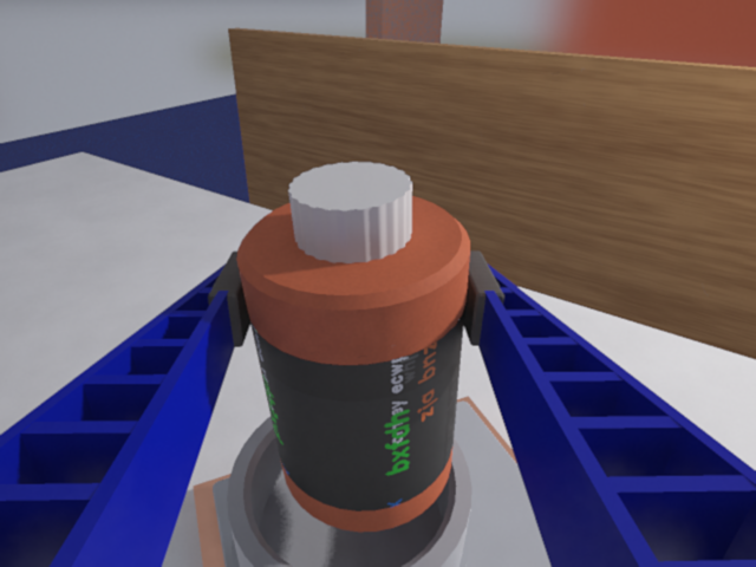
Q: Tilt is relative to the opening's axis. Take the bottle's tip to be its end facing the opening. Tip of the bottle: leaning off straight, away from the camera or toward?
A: Away
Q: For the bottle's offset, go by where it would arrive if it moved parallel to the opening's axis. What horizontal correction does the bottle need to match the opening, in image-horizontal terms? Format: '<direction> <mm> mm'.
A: left 5.3 mm
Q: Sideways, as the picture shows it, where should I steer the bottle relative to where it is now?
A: Further left
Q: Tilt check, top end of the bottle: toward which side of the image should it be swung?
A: Right
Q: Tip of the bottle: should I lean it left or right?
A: Left.
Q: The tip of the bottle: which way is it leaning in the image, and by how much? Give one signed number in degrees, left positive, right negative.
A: -3°
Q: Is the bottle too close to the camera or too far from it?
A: Too far
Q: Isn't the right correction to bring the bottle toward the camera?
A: Yes
